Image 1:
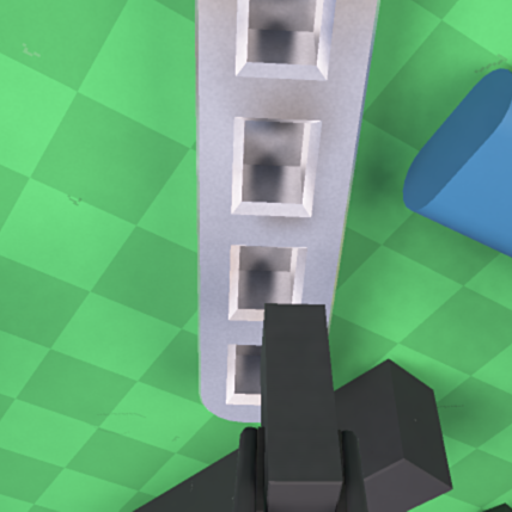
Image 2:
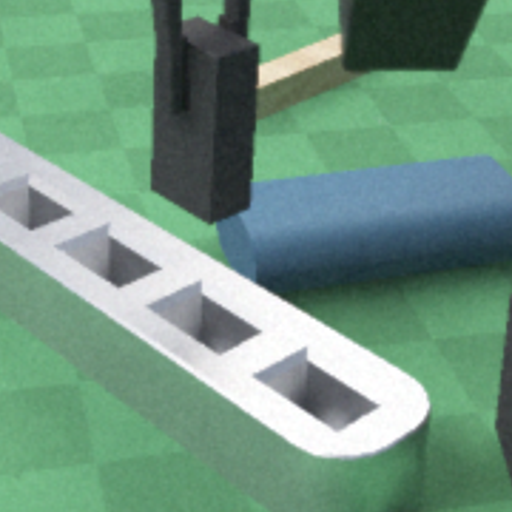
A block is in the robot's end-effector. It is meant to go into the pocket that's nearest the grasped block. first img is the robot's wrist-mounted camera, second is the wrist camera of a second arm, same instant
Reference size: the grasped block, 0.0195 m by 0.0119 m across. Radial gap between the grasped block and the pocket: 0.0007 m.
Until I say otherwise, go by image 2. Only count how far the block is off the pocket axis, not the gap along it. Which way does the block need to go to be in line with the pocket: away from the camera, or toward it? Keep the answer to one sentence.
It needs to go toward the camera.
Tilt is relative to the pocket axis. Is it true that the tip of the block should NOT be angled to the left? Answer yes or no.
yes
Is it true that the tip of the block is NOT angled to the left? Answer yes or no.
no
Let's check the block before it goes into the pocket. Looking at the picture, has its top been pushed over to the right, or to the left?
Right
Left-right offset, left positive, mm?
2.6 mm
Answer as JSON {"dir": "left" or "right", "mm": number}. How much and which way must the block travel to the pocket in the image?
{"dir": "right", "mm": 2.6}
